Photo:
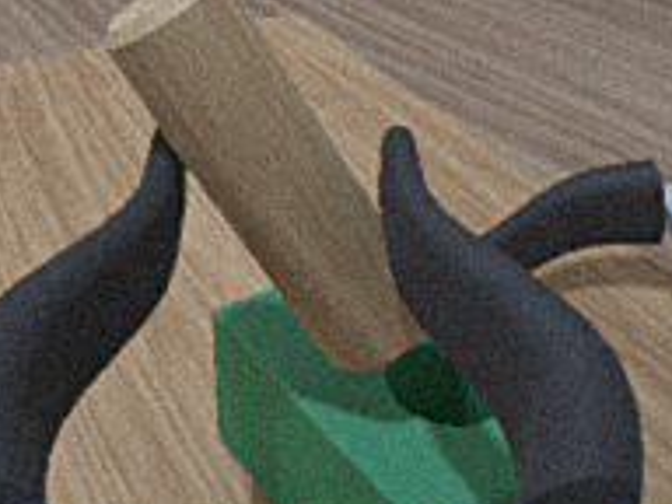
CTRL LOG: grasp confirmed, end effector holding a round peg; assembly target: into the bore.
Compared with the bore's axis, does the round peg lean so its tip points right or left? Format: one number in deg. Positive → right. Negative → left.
+32
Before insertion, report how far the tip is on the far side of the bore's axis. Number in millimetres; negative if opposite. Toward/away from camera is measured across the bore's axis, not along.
-5.7
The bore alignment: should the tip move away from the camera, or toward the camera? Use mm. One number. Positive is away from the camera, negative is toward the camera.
+5.7
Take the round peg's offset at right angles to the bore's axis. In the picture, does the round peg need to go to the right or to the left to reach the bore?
It needs to go to the right.
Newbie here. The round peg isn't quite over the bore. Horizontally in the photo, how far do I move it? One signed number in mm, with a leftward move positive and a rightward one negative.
-13.1 mm
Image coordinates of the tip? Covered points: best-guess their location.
(385, 332)
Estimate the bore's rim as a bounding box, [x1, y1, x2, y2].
[390, 336, 516, 422]
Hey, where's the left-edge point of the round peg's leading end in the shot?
(343, 345)
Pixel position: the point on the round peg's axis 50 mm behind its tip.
(227, 104)
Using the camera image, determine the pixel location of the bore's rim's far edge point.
(456, 337)
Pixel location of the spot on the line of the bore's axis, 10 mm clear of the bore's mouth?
(459, 337)
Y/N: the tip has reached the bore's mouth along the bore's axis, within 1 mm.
no
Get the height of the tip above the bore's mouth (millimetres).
14.3 mm
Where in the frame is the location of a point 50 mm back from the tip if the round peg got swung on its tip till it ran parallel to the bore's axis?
(405, 69)
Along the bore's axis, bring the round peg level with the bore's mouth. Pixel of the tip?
(379, 391)
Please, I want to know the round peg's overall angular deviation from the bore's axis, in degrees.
32 deg
